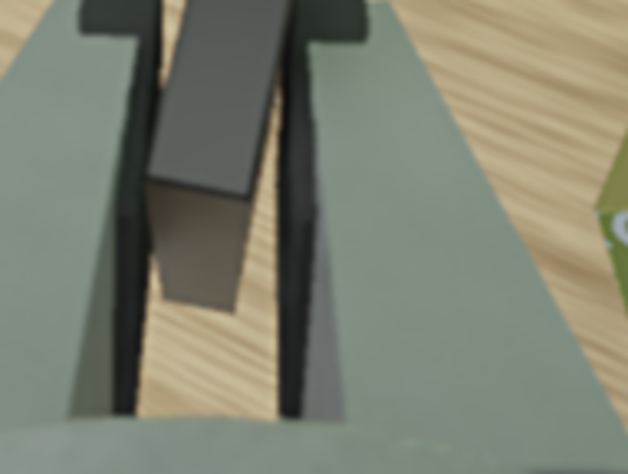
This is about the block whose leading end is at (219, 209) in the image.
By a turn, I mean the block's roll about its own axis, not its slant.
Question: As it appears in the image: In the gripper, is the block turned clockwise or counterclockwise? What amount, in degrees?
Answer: 10 degrees clockwise
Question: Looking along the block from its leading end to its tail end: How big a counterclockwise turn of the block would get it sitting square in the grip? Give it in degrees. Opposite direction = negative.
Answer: -10
